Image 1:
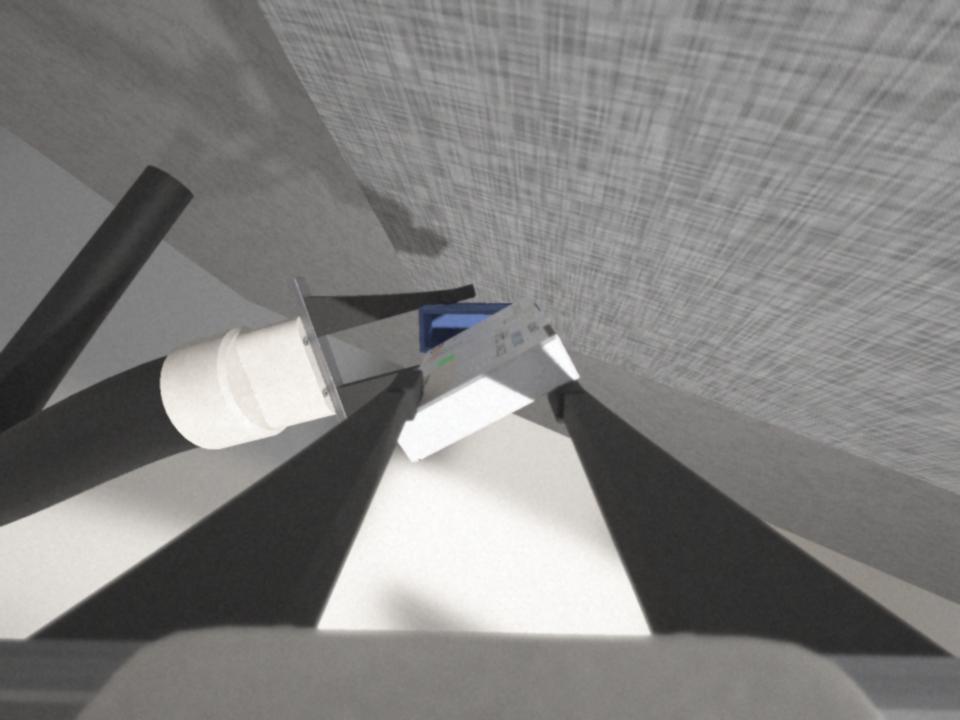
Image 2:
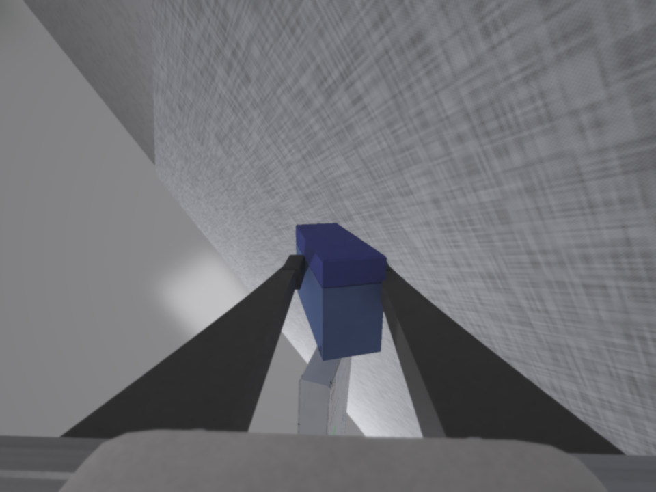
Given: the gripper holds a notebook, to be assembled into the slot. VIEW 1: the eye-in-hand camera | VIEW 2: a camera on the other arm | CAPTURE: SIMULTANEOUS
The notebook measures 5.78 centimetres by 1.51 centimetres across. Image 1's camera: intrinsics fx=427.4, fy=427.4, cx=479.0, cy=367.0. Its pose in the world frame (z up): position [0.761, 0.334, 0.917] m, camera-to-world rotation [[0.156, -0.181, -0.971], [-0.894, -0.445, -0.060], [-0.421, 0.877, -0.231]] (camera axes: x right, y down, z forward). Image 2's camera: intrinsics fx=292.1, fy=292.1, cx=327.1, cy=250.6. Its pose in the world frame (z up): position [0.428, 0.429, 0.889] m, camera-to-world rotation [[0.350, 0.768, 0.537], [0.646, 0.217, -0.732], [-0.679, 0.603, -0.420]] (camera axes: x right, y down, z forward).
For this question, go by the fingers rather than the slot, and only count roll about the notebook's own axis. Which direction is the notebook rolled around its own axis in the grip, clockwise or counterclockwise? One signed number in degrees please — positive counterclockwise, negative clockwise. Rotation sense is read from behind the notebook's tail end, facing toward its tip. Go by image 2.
30
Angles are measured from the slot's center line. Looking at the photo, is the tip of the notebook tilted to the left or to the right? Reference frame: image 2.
To the right.
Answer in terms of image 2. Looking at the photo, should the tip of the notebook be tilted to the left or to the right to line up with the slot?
To the left.
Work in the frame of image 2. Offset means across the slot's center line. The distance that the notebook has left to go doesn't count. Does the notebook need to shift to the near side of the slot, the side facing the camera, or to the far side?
near
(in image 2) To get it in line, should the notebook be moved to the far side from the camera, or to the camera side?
To the camera side, 4 mm.
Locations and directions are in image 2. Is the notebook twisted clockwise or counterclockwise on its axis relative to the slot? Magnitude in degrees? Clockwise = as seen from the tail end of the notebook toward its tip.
Counterclockwise, 30°
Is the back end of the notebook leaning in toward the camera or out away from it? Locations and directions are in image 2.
away
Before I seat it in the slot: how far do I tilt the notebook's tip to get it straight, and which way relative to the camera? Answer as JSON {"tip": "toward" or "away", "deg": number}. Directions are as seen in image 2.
{"tip": "away", "deg": 2}
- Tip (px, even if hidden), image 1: (484, 336)
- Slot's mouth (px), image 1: (478, 332)
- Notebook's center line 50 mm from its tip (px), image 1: (483, 363)
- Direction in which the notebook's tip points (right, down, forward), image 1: [0.02, -0.28, 0.96]
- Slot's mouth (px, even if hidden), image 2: (331, 316)
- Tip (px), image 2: (331, 345)
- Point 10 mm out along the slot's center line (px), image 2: (330, 333)
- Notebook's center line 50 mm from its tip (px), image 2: (326, 416)
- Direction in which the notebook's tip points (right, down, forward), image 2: [0.05, -0.95, -0.31]
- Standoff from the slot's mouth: 20 mm
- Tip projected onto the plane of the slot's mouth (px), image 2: (331, 312)
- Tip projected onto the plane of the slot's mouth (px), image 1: (485, 330)
